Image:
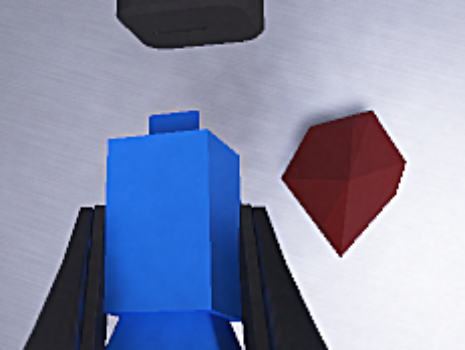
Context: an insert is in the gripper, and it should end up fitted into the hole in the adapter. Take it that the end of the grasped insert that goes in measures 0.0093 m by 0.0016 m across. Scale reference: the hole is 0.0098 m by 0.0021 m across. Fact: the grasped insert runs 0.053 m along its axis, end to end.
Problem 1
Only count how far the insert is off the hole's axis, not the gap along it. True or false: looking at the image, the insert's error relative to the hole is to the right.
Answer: False
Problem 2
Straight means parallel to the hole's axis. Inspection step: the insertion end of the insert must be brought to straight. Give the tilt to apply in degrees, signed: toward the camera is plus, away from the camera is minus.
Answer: 3°
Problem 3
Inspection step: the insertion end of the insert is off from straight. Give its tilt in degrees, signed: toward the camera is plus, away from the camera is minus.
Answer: -3°
